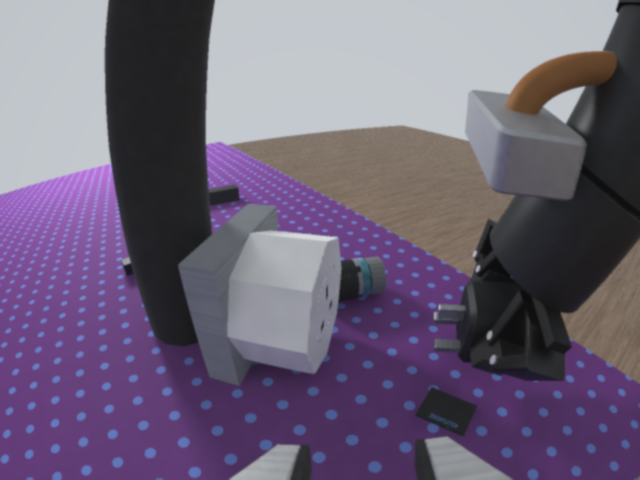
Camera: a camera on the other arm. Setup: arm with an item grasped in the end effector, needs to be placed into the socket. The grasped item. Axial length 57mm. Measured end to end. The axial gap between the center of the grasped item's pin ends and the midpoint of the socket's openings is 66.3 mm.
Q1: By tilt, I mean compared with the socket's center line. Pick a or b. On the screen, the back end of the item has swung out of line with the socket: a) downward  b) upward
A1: b

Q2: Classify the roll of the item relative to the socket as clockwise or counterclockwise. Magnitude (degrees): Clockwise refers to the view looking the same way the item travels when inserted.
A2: 8 degrees counterclockwise

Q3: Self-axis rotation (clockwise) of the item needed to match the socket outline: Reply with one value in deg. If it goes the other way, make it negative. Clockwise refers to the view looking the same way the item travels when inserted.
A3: 8

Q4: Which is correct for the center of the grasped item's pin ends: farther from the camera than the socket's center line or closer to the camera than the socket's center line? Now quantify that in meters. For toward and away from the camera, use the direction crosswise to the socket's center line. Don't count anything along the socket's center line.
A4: Unclear from this view: somewhere between 0.0080 m closer and 0.0060 m farther. A closer look or another angle would help.
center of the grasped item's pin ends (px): (436, 320)
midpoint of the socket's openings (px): (326, 302)
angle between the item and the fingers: 67 degrees
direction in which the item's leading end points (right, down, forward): [-0.97, -0.05, 0.25]
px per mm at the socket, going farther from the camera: 0.3
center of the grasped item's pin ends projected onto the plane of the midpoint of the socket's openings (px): (325, 306)
